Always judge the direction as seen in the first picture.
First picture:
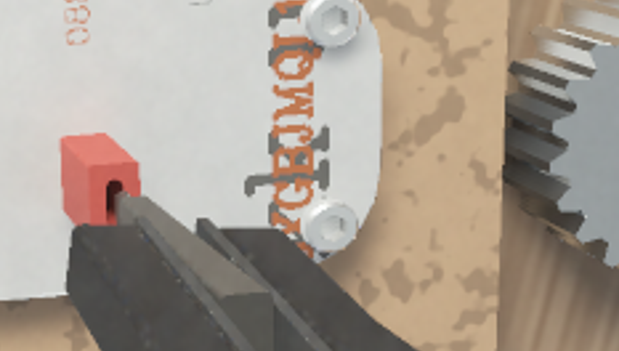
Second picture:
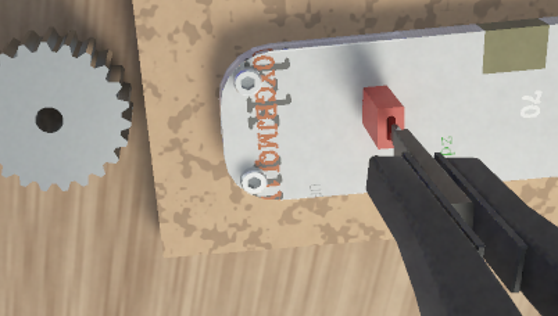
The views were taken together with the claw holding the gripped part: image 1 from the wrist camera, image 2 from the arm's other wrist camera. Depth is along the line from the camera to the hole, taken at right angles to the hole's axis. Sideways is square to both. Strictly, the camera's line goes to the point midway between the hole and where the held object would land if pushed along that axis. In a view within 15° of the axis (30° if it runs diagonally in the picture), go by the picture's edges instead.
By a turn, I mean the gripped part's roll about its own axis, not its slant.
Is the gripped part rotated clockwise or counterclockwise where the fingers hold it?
Counterclockwise
